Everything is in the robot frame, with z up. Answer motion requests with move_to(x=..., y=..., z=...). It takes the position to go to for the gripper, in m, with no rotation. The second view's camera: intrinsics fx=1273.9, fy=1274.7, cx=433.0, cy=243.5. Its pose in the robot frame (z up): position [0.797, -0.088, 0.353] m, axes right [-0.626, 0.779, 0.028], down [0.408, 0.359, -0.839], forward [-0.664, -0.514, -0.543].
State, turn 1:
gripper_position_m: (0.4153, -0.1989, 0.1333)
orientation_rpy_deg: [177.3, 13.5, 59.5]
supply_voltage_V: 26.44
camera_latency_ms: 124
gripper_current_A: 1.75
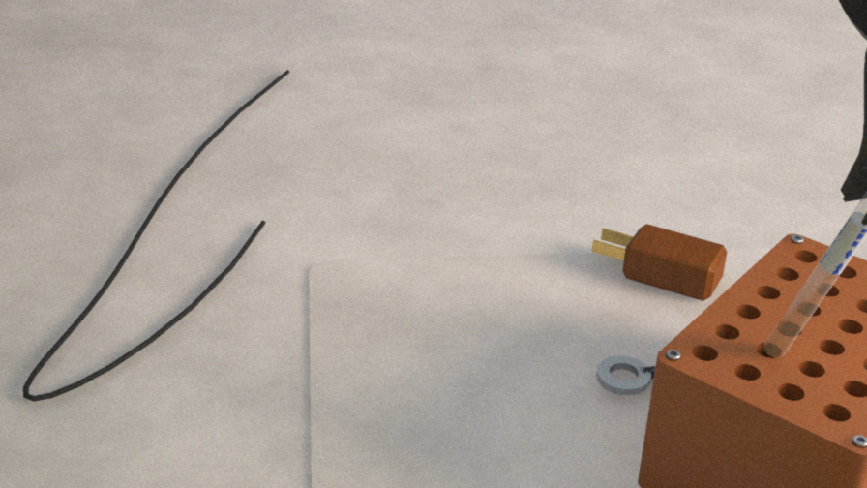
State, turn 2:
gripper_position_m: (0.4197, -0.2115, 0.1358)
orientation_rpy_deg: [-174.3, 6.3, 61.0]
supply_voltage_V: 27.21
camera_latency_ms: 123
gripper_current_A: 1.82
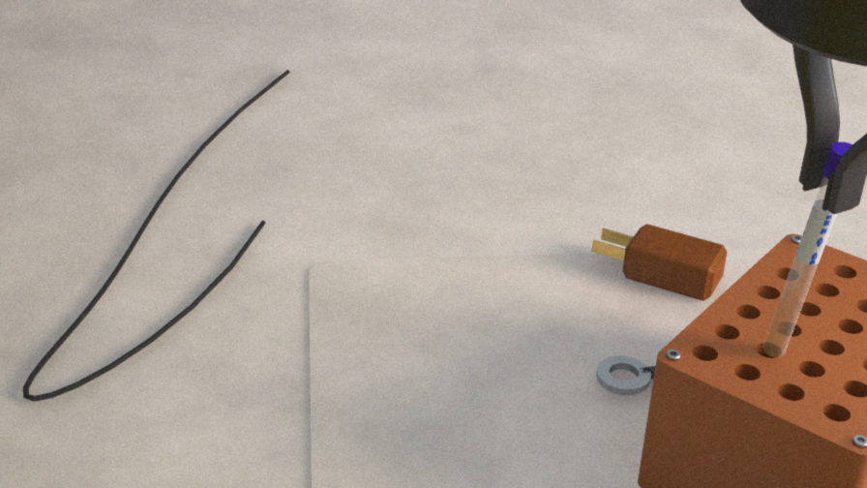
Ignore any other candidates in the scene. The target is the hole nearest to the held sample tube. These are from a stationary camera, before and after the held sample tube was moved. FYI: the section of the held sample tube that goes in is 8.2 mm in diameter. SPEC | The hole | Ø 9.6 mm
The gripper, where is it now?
(0.4197, -0.2115, 0.1358)
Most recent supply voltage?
27.21 V
